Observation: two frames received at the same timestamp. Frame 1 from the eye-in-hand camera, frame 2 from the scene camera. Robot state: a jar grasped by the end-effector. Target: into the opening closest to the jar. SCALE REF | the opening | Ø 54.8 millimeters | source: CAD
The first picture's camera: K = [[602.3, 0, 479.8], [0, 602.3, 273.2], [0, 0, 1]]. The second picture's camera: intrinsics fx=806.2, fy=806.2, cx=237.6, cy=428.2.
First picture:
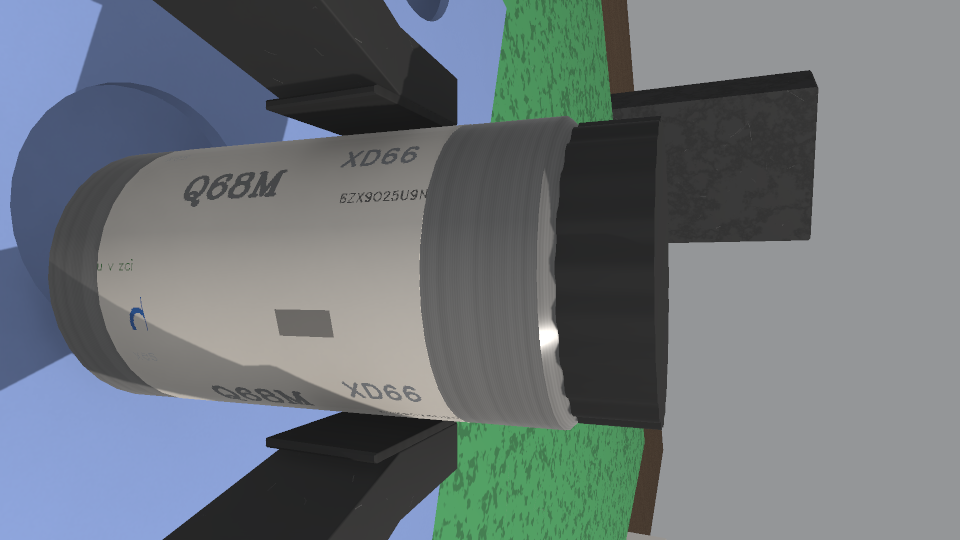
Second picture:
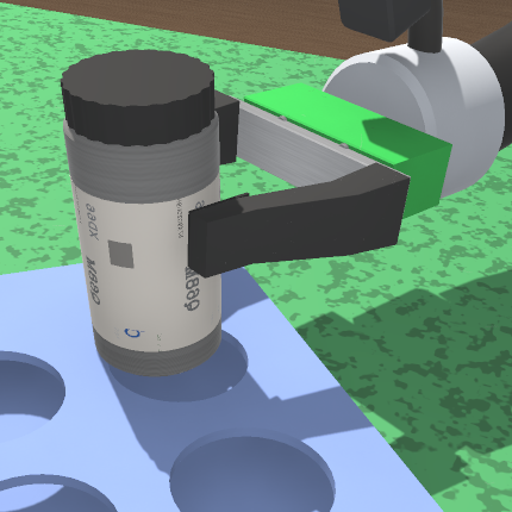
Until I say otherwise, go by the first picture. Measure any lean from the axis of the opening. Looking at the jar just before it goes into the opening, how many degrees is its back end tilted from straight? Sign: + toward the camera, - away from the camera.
-4°
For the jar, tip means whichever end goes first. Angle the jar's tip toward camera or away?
away
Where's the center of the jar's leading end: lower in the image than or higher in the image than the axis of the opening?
lower
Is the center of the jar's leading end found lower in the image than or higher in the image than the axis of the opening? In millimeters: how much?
12.5 mm lower
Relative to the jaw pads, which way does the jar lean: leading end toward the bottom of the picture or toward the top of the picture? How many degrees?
0°
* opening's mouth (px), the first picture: (153, 215)
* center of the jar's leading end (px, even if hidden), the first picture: (160, 274)
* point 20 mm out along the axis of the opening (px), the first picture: (223, 211)
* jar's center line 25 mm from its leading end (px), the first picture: (256, 274)
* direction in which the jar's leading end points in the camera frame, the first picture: [-0.94, 0.00, 0.33]
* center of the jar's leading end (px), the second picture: (158, 339)
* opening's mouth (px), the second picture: (178, 358)
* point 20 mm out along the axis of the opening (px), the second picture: (179, 314)
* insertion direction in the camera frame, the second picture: [-0.06, 0.76, 0.65]
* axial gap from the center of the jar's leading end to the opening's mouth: 1.9 mm
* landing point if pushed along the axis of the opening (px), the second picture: (158, 343)
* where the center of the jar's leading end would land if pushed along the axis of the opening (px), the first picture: (154, 274)
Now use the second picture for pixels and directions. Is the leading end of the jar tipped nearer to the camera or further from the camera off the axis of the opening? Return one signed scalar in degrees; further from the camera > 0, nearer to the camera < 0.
+3
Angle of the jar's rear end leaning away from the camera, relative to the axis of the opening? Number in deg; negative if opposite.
-3
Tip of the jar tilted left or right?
Right
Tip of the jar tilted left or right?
Right
